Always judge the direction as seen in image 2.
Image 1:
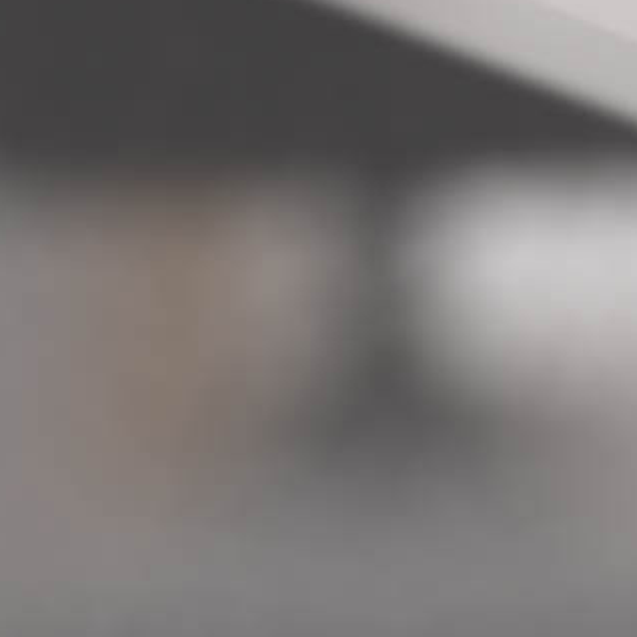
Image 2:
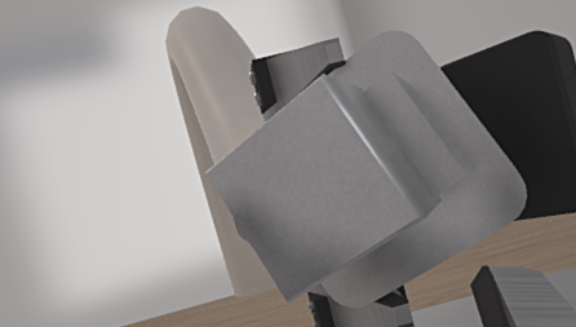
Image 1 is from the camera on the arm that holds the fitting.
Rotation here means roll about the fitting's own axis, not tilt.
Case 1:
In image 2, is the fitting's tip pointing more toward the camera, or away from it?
toward
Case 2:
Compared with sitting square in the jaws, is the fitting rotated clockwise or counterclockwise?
counterclockwise
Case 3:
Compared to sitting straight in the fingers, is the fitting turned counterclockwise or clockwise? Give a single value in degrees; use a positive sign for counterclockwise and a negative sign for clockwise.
20
